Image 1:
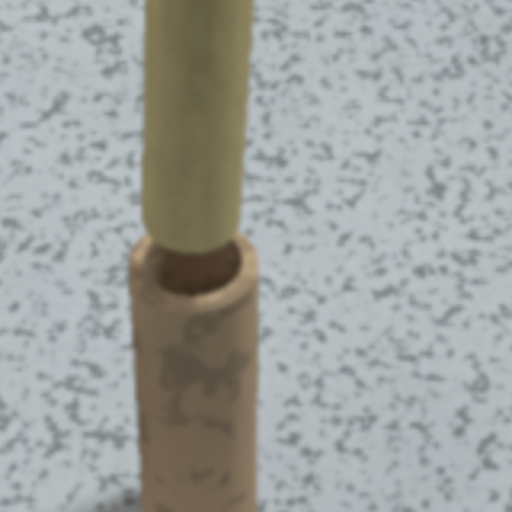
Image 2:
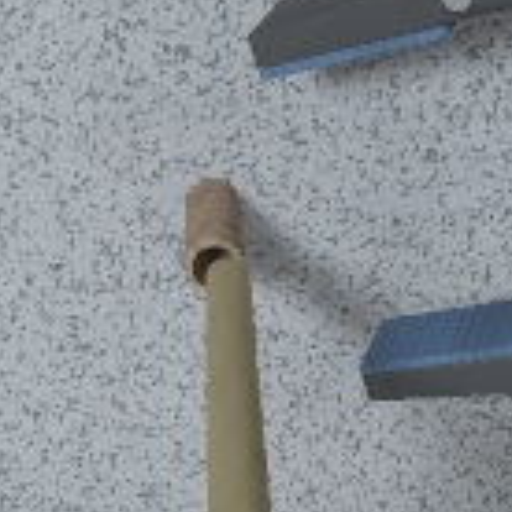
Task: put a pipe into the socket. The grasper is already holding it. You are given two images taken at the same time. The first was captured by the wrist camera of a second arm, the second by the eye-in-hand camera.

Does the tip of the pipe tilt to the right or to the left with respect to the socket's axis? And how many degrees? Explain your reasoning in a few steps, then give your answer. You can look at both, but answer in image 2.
Tip at [228, 279]
50 mm back along its center line: [233, 400]
If it were straight, that would be at [234, 416]
The difference has a component of 0.2 px to the right
At about 7.23 px/mm, that's 0.2 / 7.23 = 0.0 mm
Its back end leans asin(0.0 / 50) = 0° that way
Answer: 0°
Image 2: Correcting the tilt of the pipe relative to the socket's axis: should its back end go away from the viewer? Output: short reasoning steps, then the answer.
If it were straight, the pipe would be seen about 22° from end-on
It's seen about 19° from end-on
Its back end leans 22 - 19 = 3° toward the viewer, so its tip points away from the viewer
Answer: yes
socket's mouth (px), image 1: [193, 260]
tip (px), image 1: [190, 216]
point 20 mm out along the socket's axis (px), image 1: [187, 63]
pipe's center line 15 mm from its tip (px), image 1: [196, 65]
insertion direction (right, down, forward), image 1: [0.03, 0.67, 0.74]
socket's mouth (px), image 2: [215, 267]
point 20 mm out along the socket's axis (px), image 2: [216, 314]
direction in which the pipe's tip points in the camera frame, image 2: [-0.01, -0.45, 0.89]
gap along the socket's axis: 6.9 mm
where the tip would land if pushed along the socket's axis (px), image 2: [227, 264]
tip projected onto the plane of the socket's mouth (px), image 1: [192, 280]
